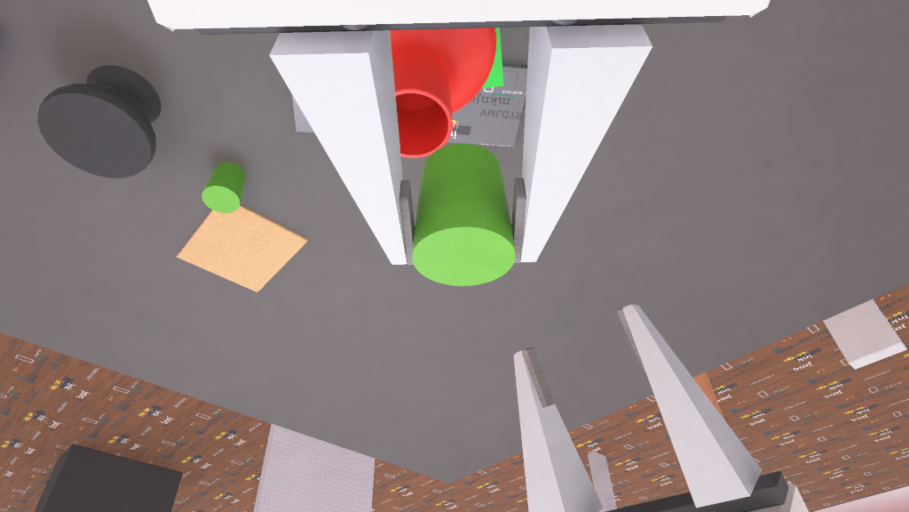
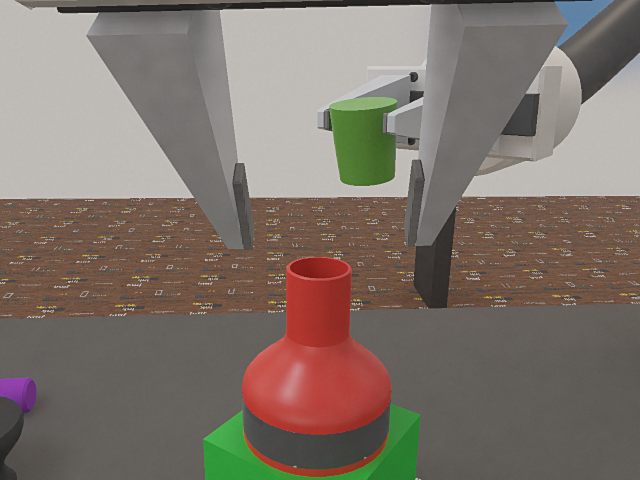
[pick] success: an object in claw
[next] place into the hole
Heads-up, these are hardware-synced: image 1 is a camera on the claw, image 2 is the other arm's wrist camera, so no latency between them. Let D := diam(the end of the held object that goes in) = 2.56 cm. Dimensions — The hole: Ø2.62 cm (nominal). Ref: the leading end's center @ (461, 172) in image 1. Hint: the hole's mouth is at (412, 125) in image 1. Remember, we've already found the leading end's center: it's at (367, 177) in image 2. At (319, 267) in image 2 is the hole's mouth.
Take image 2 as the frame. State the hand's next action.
Tilt the object's tail end 6 degrees to the right and 6 degrees further from the camera, pivoting on its leading end. Shift the object 20 mm to the left and 1 mm further from the camera. Then guide it straight in.
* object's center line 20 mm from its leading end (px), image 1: (463, 226)
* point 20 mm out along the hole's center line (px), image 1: (411, 159)
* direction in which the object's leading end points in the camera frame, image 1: [-0.01, -0.82, 0.57]
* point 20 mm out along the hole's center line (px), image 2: (319, 224)
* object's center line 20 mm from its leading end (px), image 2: (364, 130)
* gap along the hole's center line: 42 mm
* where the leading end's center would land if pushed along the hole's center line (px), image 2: (363, 269)
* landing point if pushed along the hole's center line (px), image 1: (456, 96)
